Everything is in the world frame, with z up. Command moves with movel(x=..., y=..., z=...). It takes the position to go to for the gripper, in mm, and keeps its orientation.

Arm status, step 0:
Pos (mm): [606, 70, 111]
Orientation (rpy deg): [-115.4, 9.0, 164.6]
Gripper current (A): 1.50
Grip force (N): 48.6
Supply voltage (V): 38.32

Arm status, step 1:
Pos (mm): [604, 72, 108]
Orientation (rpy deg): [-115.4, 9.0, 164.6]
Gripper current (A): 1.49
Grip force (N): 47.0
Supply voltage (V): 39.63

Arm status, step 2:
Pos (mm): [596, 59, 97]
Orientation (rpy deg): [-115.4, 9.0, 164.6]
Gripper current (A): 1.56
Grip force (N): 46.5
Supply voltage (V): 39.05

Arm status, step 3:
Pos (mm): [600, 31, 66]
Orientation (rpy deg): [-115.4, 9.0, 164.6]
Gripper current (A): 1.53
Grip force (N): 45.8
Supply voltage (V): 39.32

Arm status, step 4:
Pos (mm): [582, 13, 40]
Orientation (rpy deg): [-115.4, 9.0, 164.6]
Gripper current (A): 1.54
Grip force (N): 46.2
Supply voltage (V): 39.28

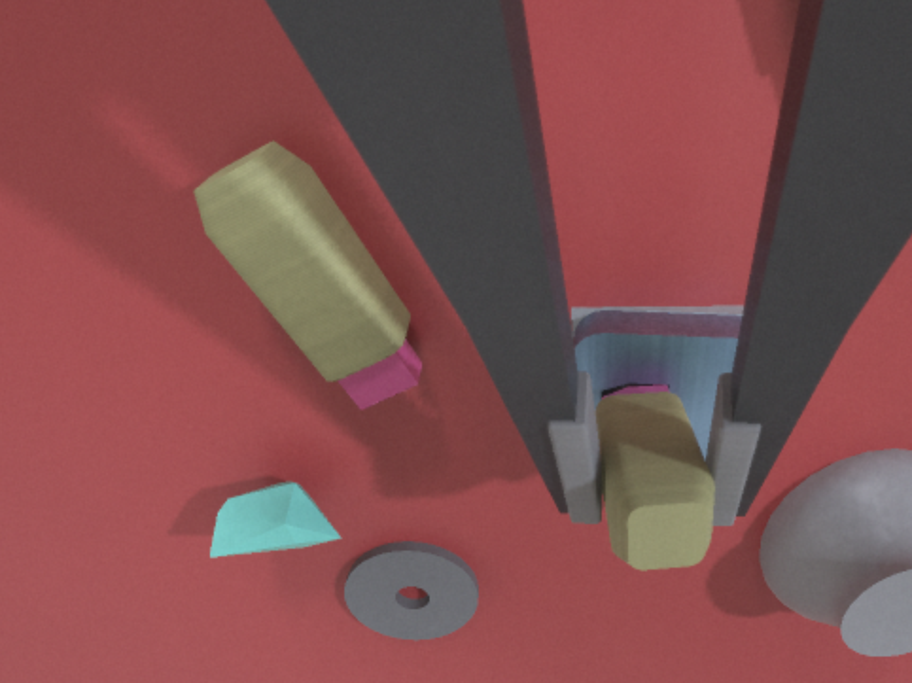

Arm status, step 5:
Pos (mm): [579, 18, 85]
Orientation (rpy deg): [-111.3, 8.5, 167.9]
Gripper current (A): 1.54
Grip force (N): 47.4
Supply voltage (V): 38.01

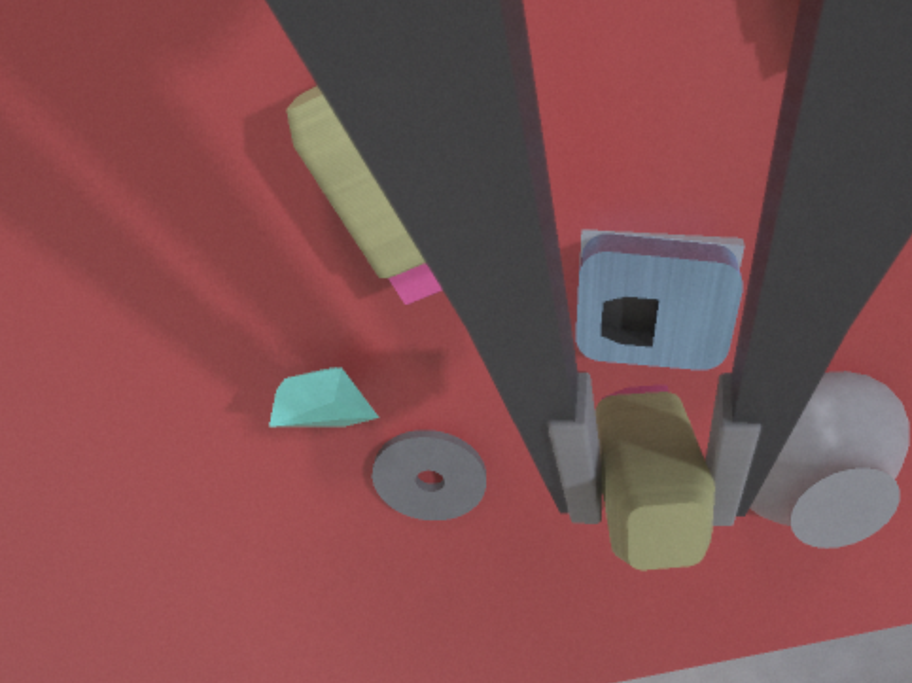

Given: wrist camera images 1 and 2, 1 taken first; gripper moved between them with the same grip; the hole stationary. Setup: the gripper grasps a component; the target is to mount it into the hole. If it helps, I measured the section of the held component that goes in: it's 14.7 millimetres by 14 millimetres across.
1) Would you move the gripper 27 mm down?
movel(x=579, y=18, z=58)

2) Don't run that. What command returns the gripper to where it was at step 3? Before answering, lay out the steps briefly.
Now at [579, 18, 85]
Move by [21, 13, -19]
x: 579 + 21 = 600
y: 18 + 13 = 31
z: 85 - 19 = 66
Answer: movel(x=600, y=31, z=66)

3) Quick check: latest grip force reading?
47.4 N
